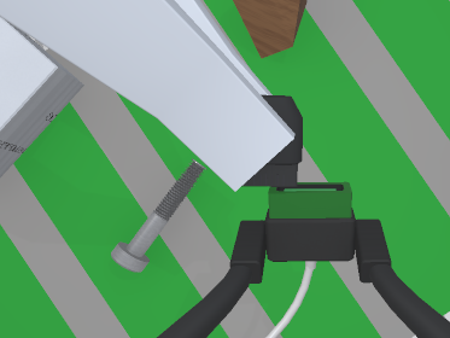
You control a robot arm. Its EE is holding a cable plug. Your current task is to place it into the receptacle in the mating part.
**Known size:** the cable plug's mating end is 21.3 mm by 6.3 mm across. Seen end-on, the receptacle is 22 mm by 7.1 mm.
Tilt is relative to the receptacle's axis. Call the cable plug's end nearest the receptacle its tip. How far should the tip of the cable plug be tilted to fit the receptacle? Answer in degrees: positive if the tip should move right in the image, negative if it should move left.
+2°
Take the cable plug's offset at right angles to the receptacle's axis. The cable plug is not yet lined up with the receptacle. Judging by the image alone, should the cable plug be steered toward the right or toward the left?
Toward the right
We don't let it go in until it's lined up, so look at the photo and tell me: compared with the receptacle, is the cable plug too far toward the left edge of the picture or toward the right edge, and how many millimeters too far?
Toward the left edge, 14.8 mm
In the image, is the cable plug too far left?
Yes
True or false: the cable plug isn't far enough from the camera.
True
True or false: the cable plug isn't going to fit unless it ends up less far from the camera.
False
